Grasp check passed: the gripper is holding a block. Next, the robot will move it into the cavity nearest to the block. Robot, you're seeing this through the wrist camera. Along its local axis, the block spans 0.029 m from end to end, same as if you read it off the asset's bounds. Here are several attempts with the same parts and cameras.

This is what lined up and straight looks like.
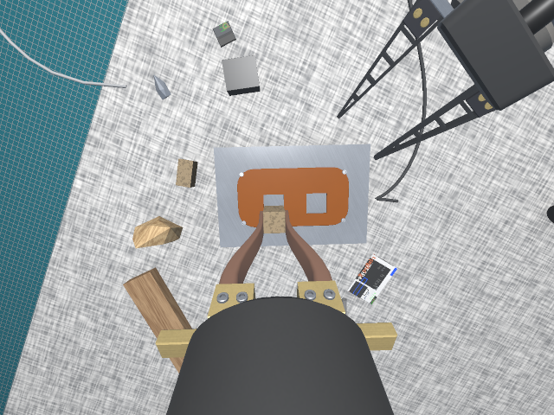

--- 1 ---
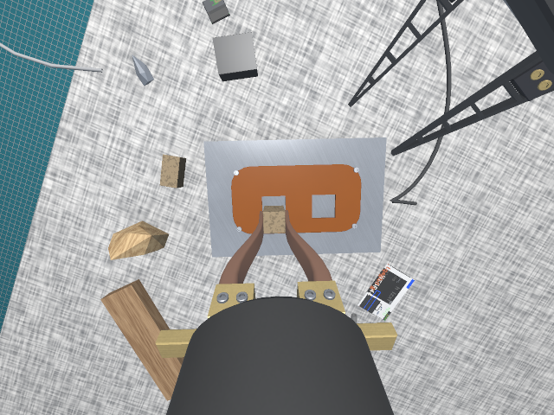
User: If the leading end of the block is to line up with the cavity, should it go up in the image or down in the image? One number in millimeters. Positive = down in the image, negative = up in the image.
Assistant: -2

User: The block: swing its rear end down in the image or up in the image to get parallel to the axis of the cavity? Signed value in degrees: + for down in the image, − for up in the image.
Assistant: 0.2

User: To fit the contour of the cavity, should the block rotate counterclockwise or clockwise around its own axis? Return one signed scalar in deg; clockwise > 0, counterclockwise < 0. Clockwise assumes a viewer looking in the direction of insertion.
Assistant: 0.0

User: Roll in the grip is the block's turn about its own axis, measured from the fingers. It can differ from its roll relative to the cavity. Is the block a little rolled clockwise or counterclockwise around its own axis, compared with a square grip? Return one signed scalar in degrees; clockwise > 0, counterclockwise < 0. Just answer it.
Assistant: 0.0
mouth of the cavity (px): (273, 207)
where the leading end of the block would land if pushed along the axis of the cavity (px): (273, 210)

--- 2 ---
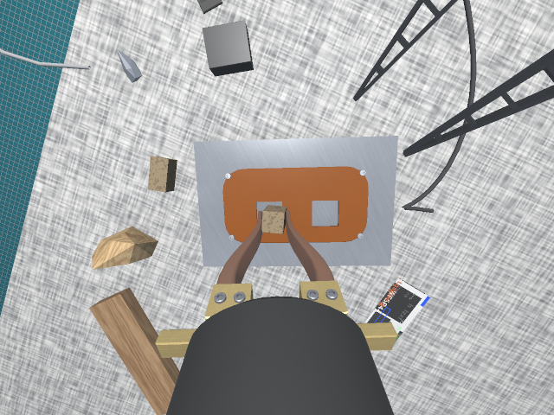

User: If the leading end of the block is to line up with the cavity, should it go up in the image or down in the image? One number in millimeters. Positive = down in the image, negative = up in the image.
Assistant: 0

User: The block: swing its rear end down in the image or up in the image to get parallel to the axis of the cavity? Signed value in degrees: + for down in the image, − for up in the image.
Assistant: 0.1

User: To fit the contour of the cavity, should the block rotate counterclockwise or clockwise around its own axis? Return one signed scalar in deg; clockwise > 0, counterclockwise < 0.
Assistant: -5.2

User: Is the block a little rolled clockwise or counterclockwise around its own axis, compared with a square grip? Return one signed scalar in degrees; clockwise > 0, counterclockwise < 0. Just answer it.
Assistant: 5.2
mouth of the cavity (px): (269, 214)
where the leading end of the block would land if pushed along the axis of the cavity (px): (277, 214)
